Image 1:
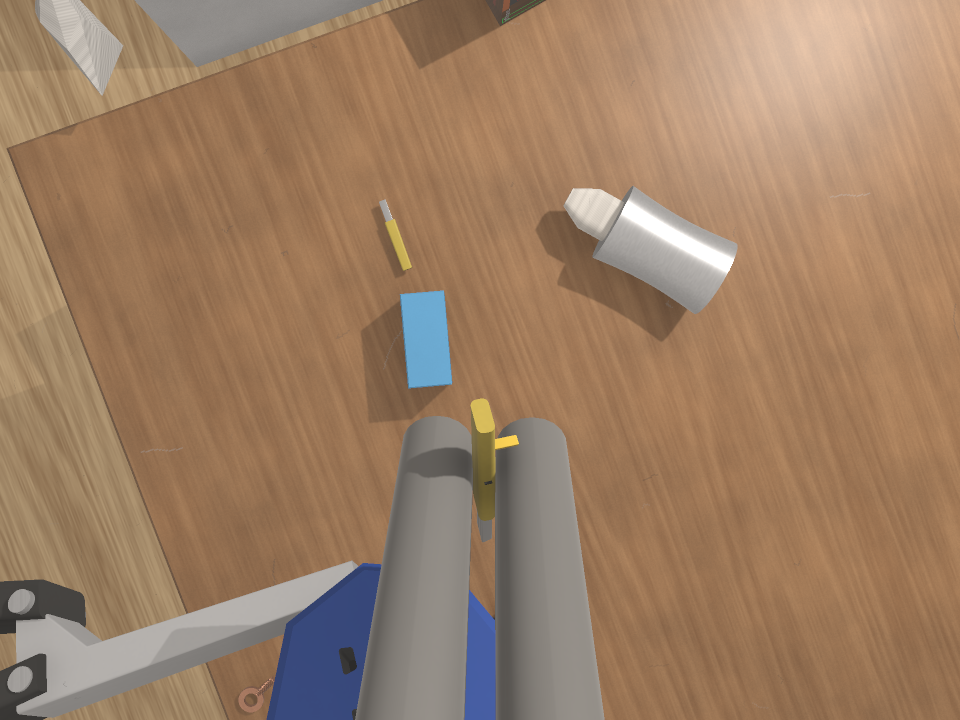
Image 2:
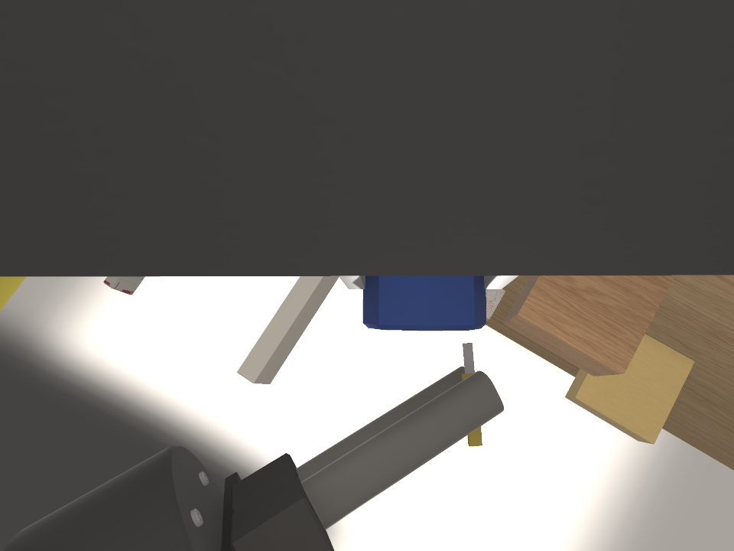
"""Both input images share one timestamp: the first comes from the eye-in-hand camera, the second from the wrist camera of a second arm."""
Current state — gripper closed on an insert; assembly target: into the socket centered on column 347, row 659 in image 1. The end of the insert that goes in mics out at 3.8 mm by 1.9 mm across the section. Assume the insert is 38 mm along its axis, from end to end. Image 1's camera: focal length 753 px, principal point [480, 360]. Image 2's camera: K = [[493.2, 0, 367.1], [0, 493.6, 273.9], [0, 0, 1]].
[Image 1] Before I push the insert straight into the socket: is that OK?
Not yet. Swing the insert's rear end 4° down in the image, pivoting on its leading end. Turn it 5° counterclockwise, as seen from its rear end. Shift the insert 23 mm left and 20 mm down in the image. Then guide it straight in.
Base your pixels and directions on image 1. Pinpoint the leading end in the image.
[484, 531]
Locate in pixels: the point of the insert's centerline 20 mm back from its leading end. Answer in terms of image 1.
[483, 478]
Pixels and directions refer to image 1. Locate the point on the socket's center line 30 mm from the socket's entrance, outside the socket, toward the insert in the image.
[313, 618]
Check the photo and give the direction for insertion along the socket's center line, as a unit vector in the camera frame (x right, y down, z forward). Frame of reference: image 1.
[0.00, 0.52, 0.85]
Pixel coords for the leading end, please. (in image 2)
[467, 343]
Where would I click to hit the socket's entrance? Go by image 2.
[442, 329]
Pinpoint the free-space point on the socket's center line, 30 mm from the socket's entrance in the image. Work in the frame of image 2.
[442, 422]
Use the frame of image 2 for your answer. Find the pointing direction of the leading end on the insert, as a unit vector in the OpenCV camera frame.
[-0.07, -1.00, 0.06]
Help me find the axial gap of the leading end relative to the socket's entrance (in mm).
6
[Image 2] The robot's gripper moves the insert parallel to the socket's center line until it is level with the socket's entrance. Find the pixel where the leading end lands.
[466, 326]
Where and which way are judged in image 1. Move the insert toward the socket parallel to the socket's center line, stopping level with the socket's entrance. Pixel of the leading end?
[484, 543]
